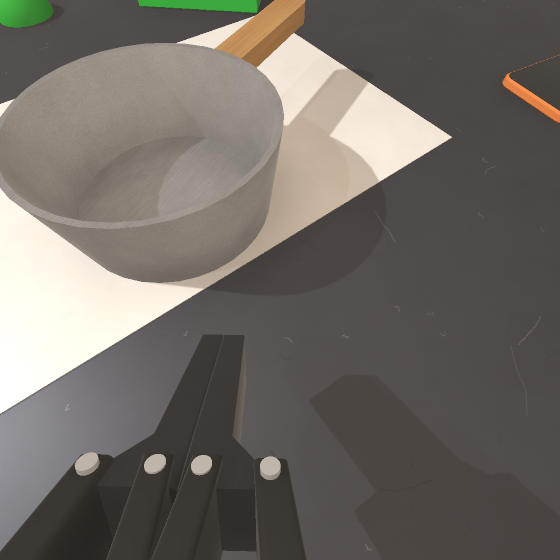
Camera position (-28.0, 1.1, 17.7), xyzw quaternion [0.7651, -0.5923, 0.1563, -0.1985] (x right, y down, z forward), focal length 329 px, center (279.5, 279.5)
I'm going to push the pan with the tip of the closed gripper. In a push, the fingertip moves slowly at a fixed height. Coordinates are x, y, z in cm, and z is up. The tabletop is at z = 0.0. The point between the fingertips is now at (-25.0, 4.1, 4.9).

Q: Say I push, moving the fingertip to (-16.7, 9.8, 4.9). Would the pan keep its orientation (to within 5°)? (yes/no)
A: yes

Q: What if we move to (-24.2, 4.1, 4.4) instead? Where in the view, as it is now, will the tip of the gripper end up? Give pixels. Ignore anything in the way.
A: (232, 342)

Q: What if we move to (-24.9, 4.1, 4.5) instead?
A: (227, 358)
